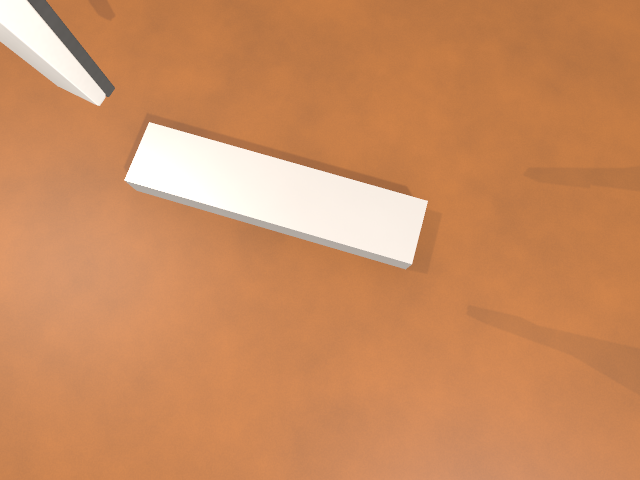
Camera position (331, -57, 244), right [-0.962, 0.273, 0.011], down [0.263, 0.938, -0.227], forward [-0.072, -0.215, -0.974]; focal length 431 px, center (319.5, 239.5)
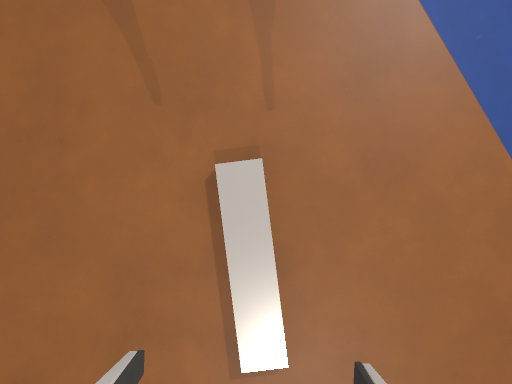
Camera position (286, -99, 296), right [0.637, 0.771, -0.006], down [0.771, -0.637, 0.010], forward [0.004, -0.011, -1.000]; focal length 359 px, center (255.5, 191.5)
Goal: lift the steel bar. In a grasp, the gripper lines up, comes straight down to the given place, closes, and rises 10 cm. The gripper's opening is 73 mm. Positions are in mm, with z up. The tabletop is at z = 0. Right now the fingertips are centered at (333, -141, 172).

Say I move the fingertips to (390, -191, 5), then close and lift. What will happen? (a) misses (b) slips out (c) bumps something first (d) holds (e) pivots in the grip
e

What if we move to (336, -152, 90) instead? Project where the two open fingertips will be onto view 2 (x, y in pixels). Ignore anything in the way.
(177, 310) and (303, 317)

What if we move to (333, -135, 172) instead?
(156, 351) and (366, 363)

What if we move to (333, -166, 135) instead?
(126, 358) and (288, 367)

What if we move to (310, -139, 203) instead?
(57, 347) and (335, 361)
